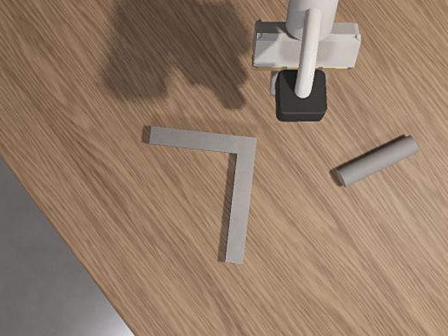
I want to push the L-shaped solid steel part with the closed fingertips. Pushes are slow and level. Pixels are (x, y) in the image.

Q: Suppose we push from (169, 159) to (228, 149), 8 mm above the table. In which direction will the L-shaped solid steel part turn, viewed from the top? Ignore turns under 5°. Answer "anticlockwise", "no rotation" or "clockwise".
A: clockwise
